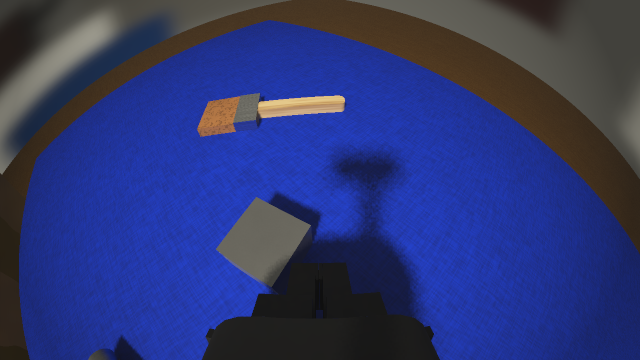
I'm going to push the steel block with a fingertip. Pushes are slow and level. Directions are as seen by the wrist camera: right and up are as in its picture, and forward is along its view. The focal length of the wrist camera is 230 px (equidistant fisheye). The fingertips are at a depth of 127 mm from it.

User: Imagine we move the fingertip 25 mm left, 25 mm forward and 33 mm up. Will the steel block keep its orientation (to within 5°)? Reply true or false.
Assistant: false

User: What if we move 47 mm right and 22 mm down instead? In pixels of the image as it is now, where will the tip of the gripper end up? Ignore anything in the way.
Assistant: [392, 305]
